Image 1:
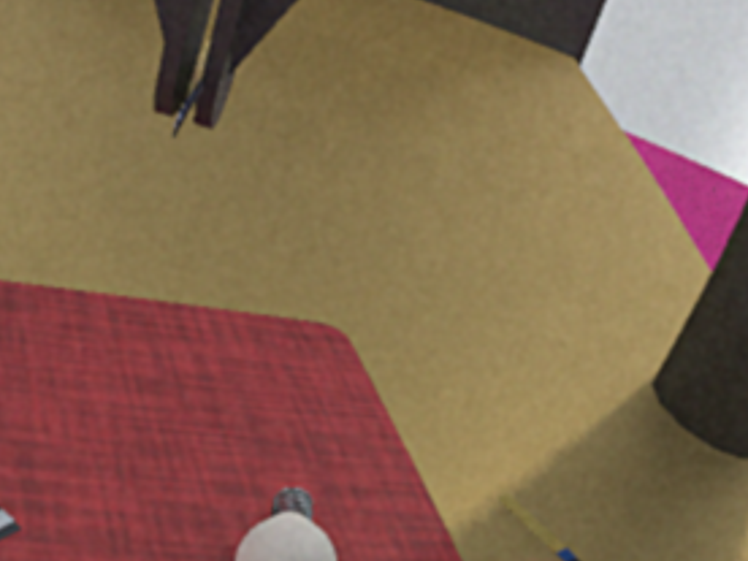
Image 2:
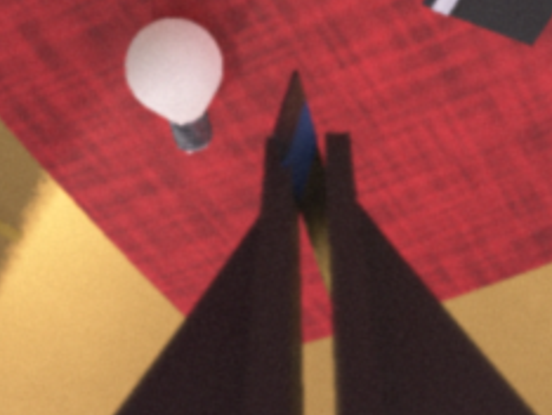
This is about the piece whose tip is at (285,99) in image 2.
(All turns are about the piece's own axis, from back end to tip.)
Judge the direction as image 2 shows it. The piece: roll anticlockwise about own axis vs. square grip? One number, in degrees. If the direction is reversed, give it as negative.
-14.5
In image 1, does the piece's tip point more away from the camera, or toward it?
Toward
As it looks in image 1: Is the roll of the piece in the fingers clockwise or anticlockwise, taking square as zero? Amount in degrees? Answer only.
Clockwise, 14.5°
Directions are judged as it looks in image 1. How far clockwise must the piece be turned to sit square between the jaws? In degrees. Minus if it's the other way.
-14.5
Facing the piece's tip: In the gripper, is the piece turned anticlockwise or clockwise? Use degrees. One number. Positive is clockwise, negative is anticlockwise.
14.5
